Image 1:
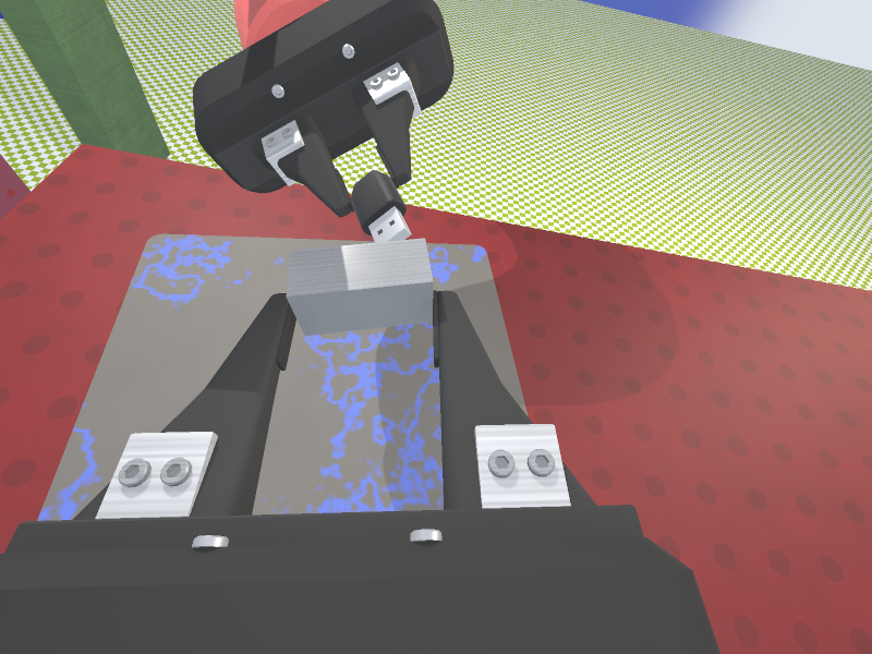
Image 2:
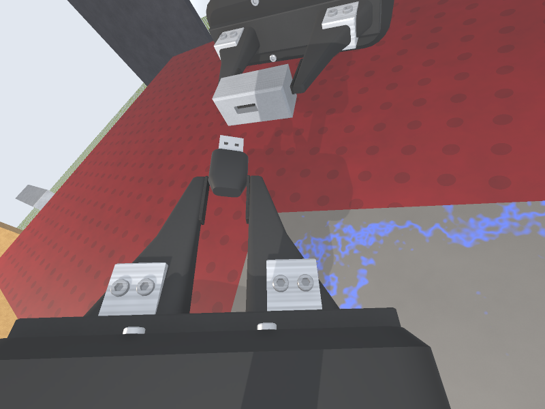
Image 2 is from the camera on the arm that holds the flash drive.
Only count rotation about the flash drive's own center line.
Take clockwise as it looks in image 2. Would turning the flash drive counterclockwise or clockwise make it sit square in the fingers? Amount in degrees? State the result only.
Counterclockwise, 12°
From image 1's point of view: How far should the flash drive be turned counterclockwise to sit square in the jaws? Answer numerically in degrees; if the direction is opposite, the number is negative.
-12
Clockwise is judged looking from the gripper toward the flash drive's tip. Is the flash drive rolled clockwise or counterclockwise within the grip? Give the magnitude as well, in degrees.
Clockwise, 12°
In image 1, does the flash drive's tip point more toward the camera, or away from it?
Toward
